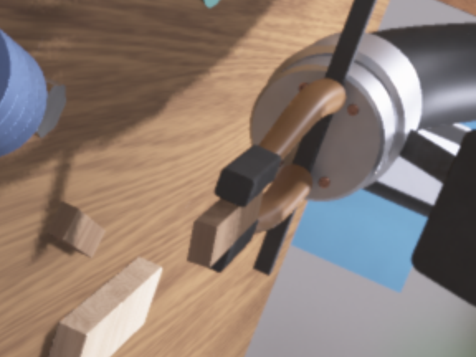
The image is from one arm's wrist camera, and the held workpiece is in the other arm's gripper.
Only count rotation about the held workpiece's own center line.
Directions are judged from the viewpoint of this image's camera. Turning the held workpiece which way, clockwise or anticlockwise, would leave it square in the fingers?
Clockwise
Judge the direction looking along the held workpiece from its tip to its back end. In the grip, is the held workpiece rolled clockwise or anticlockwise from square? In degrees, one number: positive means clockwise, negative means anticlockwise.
-8
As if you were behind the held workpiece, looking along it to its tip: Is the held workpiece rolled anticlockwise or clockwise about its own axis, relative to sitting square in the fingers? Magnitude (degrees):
8° clockwise
